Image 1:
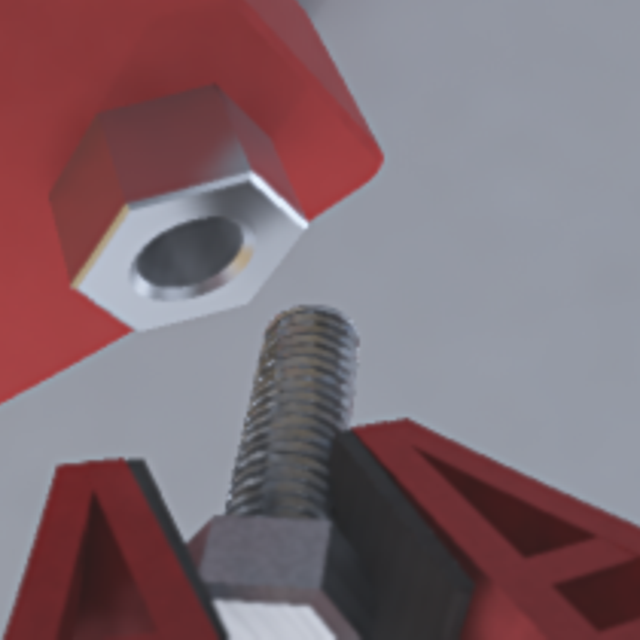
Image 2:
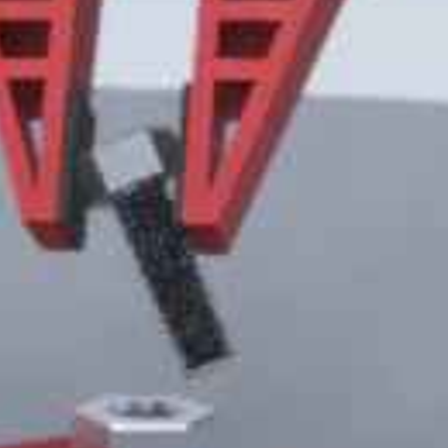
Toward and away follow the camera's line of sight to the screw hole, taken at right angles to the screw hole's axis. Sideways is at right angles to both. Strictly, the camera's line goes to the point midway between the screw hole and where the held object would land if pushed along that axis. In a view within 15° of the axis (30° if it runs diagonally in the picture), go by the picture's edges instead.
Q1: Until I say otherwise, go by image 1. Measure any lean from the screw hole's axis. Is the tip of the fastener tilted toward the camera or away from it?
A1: away
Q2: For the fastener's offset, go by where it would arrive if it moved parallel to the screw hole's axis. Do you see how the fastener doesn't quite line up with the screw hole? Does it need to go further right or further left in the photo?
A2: It needs to go further left.
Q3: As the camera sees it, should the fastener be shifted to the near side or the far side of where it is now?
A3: the near side
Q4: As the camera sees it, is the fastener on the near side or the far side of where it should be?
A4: the far side
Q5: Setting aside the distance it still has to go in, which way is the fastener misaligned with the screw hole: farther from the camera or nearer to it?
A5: Farther
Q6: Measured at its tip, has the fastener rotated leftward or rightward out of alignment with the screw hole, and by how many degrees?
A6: Rightward, 19.2°
